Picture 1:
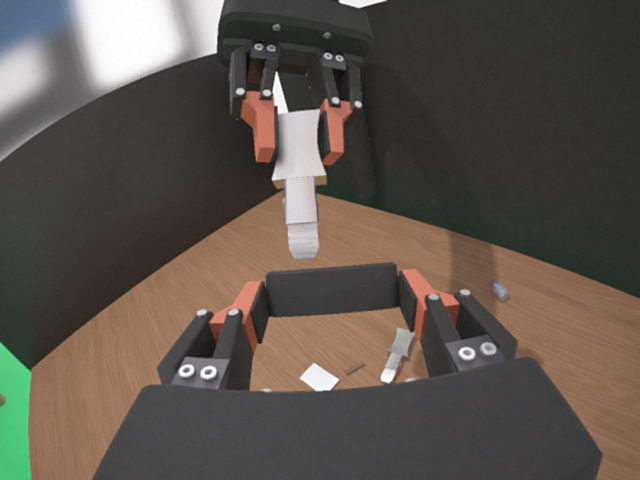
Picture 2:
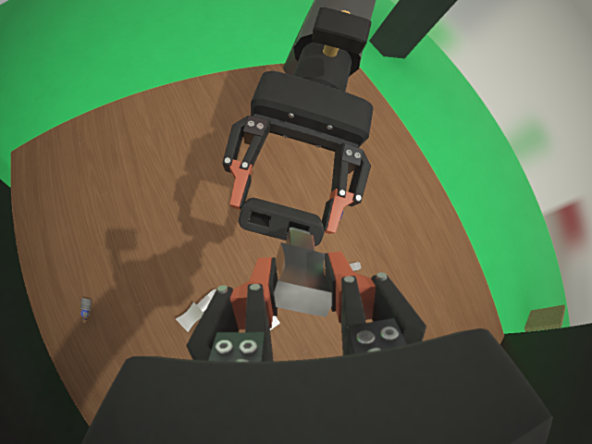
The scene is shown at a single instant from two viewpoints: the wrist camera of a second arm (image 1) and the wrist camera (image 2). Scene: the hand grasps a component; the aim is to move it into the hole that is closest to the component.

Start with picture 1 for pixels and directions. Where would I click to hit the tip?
(305, 258)

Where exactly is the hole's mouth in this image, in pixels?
(306, 269)

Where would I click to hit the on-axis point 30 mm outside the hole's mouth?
(302, 213)

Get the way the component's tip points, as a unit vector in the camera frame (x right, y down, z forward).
[0.07, 0.99, -0.13]

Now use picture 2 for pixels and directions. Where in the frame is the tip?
(298, 232)

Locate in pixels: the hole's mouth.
(297, 229)

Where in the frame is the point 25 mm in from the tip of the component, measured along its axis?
(299, 246)

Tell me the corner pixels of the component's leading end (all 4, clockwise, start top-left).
(292, 227), (305, 230), (303, 237), (290, 233)

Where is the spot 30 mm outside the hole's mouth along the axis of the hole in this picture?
(299, 246)

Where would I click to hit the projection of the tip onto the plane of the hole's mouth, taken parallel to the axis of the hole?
(297, 229)

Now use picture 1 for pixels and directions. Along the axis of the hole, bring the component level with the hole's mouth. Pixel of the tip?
(306, 269)

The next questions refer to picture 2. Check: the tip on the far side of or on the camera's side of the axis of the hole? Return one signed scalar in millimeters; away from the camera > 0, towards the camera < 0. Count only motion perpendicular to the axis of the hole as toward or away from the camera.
0.0

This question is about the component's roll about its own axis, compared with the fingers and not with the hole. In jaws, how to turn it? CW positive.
-21°

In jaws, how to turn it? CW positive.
-21°
